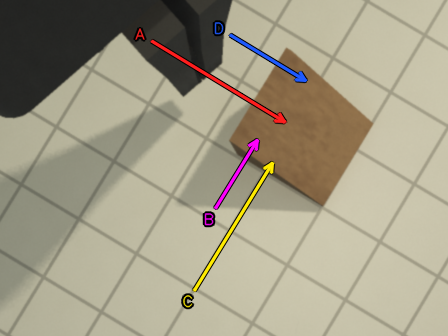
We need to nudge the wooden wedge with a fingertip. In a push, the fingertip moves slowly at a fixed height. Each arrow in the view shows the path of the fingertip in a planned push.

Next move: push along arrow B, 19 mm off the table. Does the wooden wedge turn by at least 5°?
Yes.

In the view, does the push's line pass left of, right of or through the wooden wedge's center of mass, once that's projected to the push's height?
Left of it

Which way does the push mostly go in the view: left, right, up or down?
up

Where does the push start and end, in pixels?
From (215, 207) to (257, 140)
